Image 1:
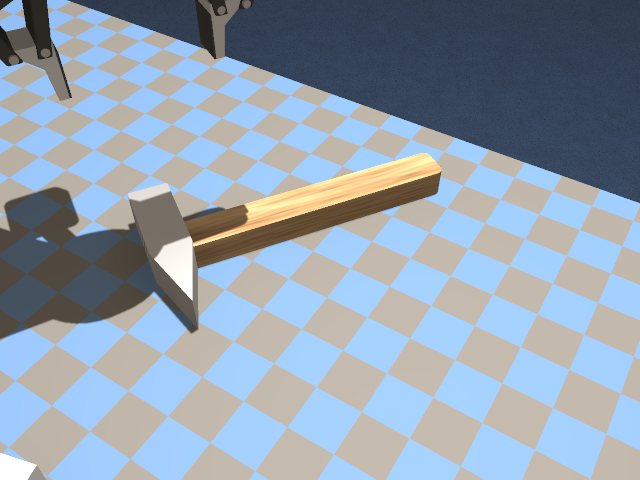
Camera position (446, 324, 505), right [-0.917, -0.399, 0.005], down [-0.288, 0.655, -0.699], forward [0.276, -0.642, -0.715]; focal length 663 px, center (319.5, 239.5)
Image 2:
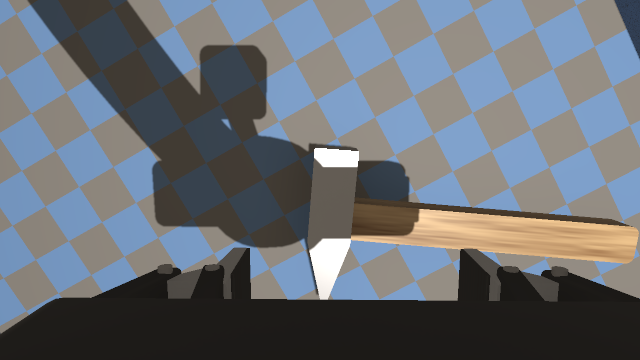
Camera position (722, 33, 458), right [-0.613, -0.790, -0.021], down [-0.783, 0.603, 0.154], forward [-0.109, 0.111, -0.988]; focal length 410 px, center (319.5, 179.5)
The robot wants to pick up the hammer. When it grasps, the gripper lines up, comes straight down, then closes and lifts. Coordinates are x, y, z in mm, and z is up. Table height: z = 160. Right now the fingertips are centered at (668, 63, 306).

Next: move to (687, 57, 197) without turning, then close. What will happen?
The fingers miss it, and close on air.

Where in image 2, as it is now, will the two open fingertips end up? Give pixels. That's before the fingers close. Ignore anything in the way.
(270, 182) and (395, 182)

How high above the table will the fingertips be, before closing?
37 mm

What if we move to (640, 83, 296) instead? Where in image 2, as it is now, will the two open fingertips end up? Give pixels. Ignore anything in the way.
(258, 341) and (448, 343)

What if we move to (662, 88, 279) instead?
(227, 294) and (402, 295)

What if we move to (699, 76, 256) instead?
(210, 205) and (370, 205)

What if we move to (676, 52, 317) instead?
(254, 251) and (480, 252)

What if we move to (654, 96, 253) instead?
(237, 293) and (389, 294)

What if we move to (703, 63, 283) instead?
(209, 193) and (395, 193)

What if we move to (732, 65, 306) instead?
(137, 147) and (353, 147)
